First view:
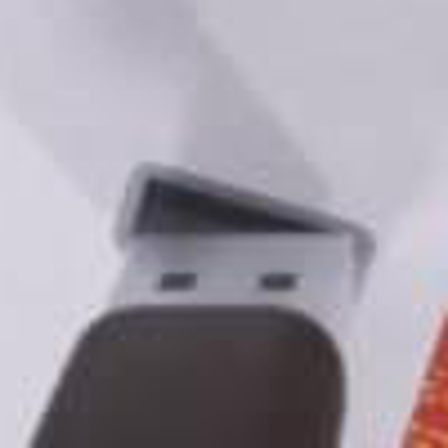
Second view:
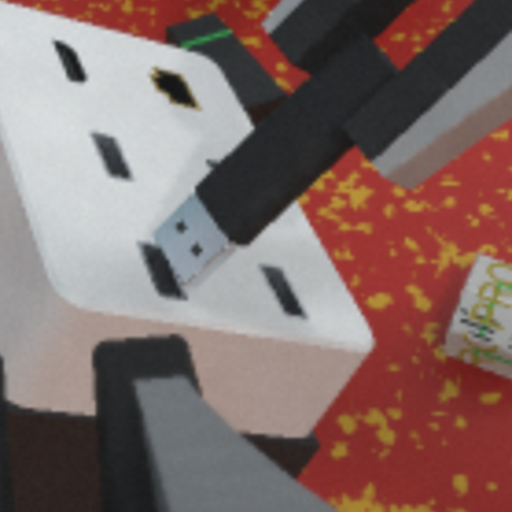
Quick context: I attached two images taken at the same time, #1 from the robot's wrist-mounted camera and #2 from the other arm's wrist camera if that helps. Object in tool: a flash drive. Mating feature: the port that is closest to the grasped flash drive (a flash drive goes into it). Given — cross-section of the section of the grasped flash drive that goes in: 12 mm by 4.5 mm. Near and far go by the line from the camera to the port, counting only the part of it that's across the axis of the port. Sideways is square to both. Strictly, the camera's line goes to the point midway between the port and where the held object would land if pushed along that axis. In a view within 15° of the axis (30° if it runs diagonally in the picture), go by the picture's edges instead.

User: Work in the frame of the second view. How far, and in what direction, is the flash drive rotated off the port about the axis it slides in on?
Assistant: 17 degrees counterclockwise

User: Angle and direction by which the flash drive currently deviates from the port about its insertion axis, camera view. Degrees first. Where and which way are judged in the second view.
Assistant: 17° counterclockwise

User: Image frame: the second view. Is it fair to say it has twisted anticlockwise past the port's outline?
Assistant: Yes

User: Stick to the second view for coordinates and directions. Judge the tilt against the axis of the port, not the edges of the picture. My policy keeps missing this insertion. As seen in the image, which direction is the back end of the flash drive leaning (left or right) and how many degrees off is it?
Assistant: Right, 13 degrees

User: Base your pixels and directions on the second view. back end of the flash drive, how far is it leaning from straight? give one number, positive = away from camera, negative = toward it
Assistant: +12°

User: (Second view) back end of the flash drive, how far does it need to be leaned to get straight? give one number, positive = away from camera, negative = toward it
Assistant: -12°

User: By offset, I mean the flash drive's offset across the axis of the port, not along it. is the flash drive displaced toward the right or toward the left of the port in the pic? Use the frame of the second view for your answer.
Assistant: toward the right

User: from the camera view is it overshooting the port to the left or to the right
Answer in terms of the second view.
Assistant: to the right

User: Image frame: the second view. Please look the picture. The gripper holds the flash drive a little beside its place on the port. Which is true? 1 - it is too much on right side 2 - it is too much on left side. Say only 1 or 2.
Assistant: 1
